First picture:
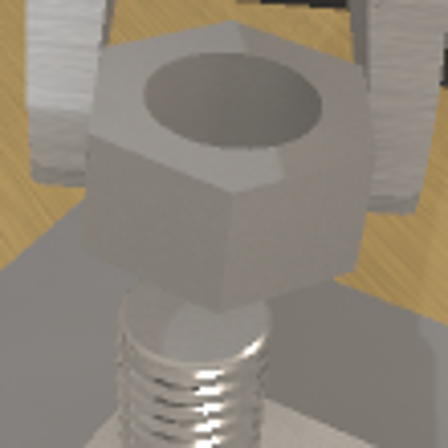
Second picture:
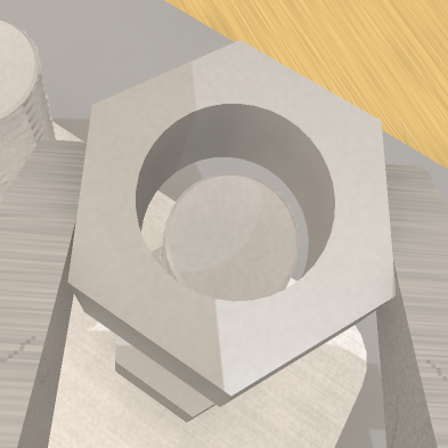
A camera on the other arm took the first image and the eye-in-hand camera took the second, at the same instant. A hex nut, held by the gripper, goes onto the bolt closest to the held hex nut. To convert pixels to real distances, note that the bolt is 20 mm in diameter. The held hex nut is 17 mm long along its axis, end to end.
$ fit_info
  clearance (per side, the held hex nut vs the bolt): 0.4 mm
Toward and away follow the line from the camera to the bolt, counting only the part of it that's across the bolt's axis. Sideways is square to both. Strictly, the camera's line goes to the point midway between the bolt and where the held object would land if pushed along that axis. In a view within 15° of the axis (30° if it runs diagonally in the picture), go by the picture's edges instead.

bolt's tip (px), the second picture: x=233, y=237
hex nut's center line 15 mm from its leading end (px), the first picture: x=231, y=112
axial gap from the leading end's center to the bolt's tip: 13 mm
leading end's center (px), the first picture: x=220, y=216
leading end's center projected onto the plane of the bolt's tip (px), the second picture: x=214, y=262
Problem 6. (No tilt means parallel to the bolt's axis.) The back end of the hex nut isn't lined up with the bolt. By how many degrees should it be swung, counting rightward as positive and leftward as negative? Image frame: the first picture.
-3°
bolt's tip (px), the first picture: x=195, y=312
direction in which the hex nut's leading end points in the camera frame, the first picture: [0.00, 0.86, 0.50]
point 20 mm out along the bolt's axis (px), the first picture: x=201, y=185
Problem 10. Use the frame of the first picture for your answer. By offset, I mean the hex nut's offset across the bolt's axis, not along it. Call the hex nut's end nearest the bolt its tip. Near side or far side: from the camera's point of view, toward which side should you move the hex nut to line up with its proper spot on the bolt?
Near side
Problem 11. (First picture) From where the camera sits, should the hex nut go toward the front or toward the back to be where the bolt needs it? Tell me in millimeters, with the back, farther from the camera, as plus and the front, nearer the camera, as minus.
-4 mm
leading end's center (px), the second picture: x=225, y=237
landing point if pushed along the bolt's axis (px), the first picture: x=215, y=293
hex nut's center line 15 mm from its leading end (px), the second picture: x=234, y=201
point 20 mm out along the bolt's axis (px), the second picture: x=254, y=190
